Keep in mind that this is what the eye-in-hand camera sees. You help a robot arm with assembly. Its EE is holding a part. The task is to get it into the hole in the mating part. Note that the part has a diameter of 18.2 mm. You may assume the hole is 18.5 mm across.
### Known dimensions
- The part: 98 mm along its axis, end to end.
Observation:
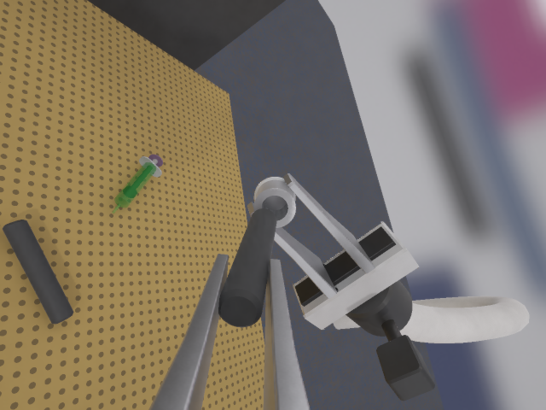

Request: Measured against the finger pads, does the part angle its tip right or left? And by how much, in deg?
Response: Right, 5°
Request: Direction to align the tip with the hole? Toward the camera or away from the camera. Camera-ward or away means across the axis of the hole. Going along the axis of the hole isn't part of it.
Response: Toward
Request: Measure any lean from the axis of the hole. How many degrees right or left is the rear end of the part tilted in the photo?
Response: 4° left.
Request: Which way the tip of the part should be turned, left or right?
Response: It should be turned to the left.
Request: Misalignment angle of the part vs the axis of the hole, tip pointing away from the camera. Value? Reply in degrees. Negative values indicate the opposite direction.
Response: -1
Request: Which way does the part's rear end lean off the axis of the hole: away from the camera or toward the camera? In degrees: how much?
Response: Away, 1°
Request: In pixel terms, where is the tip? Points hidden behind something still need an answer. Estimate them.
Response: (263, 219)
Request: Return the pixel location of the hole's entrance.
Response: (274, 208)
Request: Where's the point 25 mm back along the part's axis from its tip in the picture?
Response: (259, 234)
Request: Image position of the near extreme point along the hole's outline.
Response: (275, 195)
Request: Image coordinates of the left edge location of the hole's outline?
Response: (261, 207)
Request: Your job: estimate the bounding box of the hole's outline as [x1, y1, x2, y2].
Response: [261, 195, 288, 221]
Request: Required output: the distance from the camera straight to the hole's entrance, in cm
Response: 21.0 cm
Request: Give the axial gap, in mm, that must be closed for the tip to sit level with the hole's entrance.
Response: 0.6 mm
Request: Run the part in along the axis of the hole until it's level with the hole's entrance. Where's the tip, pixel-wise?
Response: (263, 219)
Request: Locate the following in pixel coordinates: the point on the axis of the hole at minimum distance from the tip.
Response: (274, 208)
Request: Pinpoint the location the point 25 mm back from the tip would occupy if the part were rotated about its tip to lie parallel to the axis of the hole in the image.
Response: (262, 234)
